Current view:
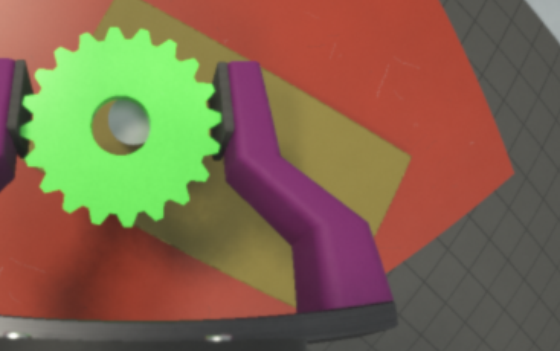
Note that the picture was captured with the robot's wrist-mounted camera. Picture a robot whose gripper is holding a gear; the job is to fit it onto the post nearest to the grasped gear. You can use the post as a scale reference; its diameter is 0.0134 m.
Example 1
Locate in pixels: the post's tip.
(133, 119)
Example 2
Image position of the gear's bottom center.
(120, 128)
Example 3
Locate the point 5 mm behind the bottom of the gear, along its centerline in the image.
(120, 126)
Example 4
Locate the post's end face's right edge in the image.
(159, 119)
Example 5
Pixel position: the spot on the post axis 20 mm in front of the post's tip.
(135, 114)
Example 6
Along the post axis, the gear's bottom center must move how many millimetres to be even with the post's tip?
Unclear when looking along the axis: probably 5 to 20 mm. A look from the side would settle it.
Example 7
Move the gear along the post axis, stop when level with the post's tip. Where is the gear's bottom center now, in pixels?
(120, 129)
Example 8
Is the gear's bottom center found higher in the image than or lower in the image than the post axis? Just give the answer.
Lower
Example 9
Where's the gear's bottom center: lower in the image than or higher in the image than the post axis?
Lower
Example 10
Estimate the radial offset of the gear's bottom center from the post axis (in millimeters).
4 mm
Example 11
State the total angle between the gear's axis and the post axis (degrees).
3 deg
